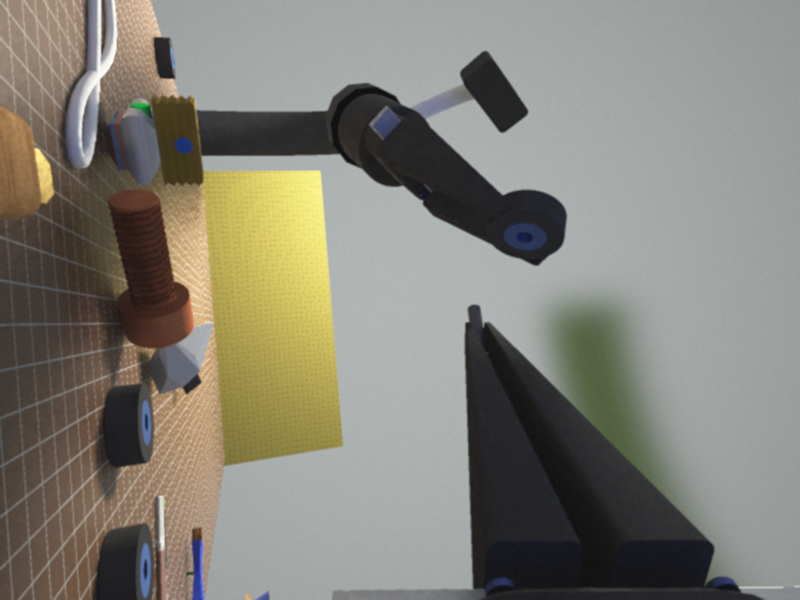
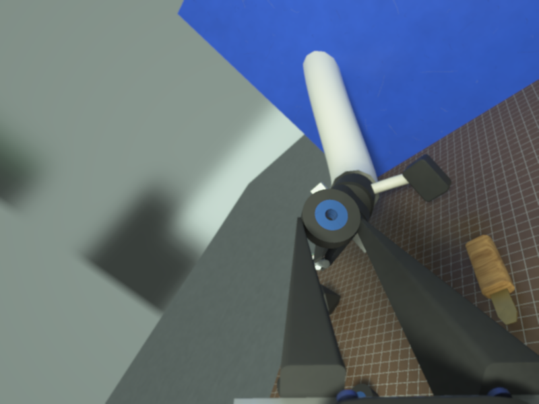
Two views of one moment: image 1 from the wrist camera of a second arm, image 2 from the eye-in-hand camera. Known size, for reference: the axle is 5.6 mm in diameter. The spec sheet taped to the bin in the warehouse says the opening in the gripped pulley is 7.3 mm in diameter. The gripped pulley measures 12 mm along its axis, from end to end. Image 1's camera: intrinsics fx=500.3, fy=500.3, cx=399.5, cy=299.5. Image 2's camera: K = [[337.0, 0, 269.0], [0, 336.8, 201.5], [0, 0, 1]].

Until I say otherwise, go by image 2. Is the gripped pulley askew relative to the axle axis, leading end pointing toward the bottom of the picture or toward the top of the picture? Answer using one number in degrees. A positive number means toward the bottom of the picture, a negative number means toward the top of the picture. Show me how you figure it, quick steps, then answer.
Leading end at (327, 222)
10 mm back along its center line: (330, 216)
If it were straight, that would be at (331, 221)
The difference has a component of 5.1 px toward the top of the picture
At about 1.74 px/mm, that's 5.1 / 1.74 = 2.9 mm
Its rear end leans asin(2.9 / 10) = 17° that way, so its leading end points toward the bottom of the picture
=> 17
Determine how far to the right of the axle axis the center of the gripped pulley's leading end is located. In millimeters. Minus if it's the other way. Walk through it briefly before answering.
Leading end at (327, 222), axle at (326, 264)
Gap along the axis ≈ 28.5 mm
Pushed straight on, it lands at (317, 225)
Its miss has a component of 7.7 px to the left
Scale that way ≈ 1.45 px/mm
Offset = 7.7 / 1.45 = 5.3 mm
=> -5.3
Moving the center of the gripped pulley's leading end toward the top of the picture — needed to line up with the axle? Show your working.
Leading end at (327, 222), axle at (326, 264)
Gap along the axis ≈ 28.5 mm
Pushed straight on, it lands at (317, 225)
Its miss has a component of 39.1 px toward the top of the picture
Scale that way ≈ 1.48 px/mm
Offset = 39.1 / 1.48 = 26.4 mm
=> No
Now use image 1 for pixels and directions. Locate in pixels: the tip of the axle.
(473, 307)
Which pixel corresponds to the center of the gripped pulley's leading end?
(524, 237)
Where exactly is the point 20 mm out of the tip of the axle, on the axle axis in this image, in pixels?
(469, 272)
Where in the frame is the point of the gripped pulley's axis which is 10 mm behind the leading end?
(527, 220)
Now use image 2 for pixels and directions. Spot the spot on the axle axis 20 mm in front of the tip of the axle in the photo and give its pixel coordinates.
(333, 266)
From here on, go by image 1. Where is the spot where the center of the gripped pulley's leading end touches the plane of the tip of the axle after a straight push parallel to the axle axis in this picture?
(536, 286)
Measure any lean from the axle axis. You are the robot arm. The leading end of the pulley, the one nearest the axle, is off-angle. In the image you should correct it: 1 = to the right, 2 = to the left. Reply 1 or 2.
1
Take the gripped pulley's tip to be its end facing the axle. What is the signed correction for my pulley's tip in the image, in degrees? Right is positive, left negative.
17°
